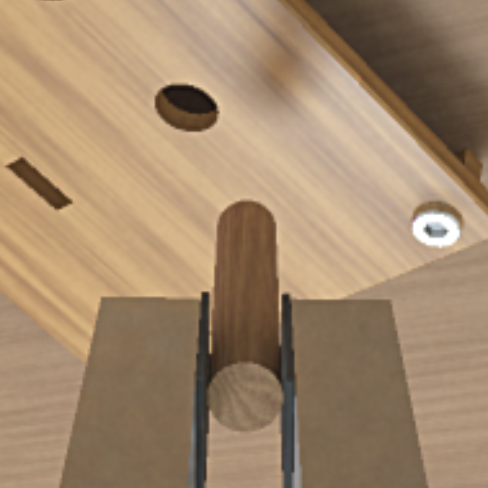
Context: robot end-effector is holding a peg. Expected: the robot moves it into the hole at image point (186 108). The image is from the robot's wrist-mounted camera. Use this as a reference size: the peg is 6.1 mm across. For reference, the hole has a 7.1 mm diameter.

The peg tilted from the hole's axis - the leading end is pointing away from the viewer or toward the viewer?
away
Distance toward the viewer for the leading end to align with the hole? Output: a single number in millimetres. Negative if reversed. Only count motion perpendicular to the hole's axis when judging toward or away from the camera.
+1.7
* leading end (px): (246, 228)
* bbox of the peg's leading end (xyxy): [217, 200, 276, 256]
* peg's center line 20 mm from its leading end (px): (245, 301)
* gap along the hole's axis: 12.1 mm
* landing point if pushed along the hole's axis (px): (270, 146)
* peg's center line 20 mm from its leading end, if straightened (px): (202, 382)
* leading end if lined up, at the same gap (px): (158, 188)
